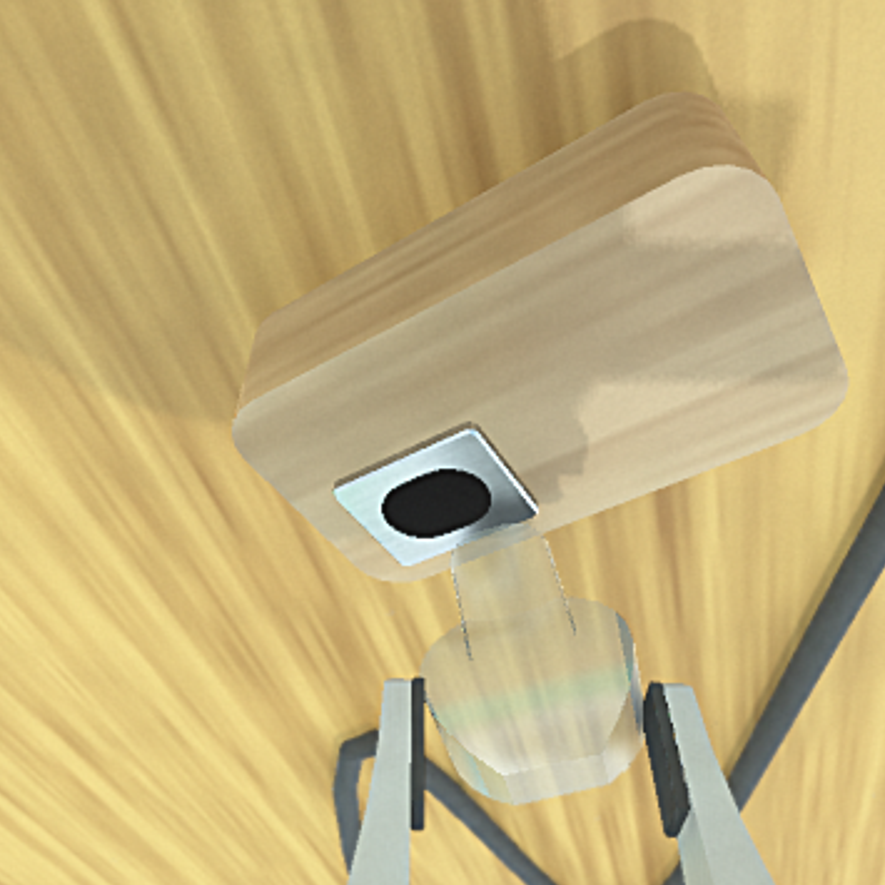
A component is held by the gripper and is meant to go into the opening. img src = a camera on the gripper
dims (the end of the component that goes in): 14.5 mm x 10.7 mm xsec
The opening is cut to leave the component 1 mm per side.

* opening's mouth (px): (436, 505)
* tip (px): (497, 551)
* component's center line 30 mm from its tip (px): (545, 733)
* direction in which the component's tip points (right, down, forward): [-0.08, -0.61, 0.79]
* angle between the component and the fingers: 8.0 deg
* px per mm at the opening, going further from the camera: 4.7
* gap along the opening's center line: 3.4 mm
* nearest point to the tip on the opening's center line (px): (436, 522)
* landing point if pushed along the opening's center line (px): (496, 534)

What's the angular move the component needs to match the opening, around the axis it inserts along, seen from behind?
17.4 degrees counterclockwise

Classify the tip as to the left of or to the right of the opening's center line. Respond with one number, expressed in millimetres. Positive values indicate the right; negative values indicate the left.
8.7

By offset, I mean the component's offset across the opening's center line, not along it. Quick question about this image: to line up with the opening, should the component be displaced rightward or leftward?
It should be displaced leftward.

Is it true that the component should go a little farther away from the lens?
No

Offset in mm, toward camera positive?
-6.9 mm

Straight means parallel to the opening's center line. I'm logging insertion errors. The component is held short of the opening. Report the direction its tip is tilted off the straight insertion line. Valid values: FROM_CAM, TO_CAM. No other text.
FROM_CAM

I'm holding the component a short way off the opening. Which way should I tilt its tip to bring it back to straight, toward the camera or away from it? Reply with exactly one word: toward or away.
toward

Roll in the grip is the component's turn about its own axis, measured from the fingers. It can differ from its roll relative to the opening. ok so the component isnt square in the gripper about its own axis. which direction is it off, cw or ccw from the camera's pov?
ccw

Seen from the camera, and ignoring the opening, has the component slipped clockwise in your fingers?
No

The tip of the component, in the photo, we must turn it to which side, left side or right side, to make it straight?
right

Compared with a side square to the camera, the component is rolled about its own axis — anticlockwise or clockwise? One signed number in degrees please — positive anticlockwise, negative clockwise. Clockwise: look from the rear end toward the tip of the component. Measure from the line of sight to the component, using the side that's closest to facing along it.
1.7
